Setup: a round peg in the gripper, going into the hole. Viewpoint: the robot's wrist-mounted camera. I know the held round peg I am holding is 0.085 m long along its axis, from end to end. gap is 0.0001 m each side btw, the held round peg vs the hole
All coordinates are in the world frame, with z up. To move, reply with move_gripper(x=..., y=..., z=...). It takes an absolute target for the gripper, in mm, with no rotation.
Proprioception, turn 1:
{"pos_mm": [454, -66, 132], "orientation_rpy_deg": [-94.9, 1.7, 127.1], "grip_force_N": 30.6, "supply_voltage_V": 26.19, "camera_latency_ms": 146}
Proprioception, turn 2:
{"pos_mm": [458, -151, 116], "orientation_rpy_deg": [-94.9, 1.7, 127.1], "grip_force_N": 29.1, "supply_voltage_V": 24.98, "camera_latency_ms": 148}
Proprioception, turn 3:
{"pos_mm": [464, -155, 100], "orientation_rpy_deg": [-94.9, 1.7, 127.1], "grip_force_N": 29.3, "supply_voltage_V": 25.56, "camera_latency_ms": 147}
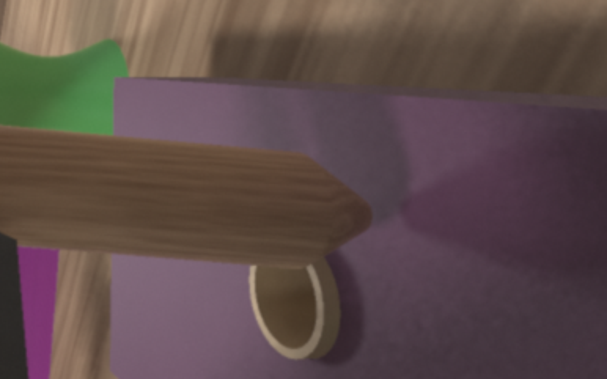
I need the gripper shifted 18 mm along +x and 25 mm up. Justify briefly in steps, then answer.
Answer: Now at [464, -155, 100]
Move by [18, 0, 25]
x: 464 + 18 = 482
y: -155 + 0 = -155
z: 100 + 25 = 125
Answer: move_gripper(x=482, y=-155, z=125)
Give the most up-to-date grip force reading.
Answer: 29.3 N
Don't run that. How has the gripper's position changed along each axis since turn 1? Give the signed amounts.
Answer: [10, -89, -32]
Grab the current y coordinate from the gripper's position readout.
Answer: -155
